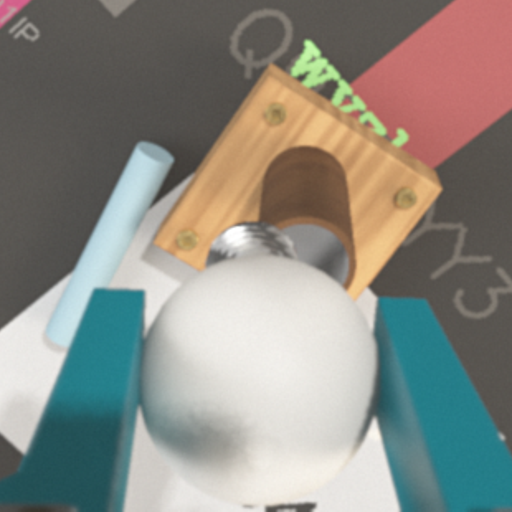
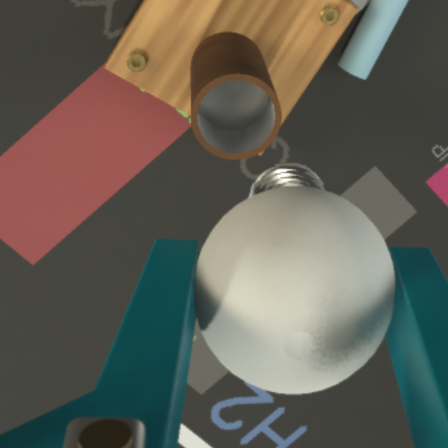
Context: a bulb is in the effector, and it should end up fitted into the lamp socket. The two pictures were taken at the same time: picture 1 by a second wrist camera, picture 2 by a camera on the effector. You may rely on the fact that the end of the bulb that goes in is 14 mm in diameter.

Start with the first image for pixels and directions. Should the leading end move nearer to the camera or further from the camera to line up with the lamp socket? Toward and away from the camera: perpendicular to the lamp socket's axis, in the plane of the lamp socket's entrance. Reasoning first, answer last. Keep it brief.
The first image: leading end at (251, 261), lamp socket at (304, 265)
The second image: leading end at (288, 196), lamp socket at (236, 117)
Let g be the gap along the axis, d the offset away from the first image's camera, and s the offset to the right in the first image
s ≈ -8.4 mm
In the first image it looks -0.5 mm out along the axis: 0.43 g + 0.9 d + 0.05 s = -0.5
In the second image it looks 15.6 mm out along the axis: 0.32 g - 0.93 d - 0.19 s = 15.6
Solving: g = 18.2 mm, d = -8.8 mm
=> further

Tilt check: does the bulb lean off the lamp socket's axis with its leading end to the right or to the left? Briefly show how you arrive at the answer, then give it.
Leading end at (251, 261)
30 mm back along its center line: (259, 371)
If it were straight, that would be at (237, 371)
The difference has a component of 21.8 px to the right
At about 8.42 px/mm, that's 21.8 / 8.42 = 2.6 mm
Its back end leans asin(2.6 / 30) = 5° that way, so its leading end points to the left
=> left

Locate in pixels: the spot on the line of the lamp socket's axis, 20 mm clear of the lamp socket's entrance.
(304, 323)

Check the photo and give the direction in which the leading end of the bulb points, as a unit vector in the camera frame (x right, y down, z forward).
[-0.10, -0.30, 0.95]

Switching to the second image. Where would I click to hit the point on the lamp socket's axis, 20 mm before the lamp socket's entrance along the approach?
(243, 154)

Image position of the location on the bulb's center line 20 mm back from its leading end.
(292, 249)

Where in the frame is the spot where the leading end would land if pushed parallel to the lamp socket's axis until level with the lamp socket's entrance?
(277, 159)

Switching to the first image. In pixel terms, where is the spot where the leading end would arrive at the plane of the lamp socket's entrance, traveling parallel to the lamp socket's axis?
(258, 214)

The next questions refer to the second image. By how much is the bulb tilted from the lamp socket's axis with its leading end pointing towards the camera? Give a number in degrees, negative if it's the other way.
-1

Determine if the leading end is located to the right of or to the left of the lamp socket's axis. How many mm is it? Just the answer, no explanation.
right, 5.9 mm
